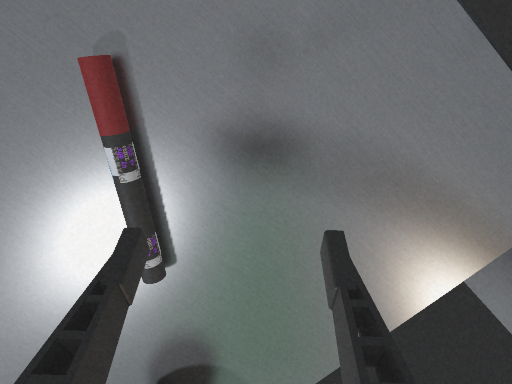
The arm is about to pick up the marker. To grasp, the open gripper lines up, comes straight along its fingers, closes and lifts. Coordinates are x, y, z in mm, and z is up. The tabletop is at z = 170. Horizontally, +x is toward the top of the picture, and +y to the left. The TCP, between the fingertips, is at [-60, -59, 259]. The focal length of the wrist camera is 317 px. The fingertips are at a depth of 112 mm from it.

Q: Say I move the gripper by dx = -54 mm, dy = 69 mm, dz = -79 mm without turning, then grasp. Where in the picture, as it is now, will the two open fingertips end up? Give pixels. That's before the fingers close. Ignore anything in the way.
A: [94, 246] and [188, 247]

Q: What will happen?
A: It's held firmly, and lifts cleanly.
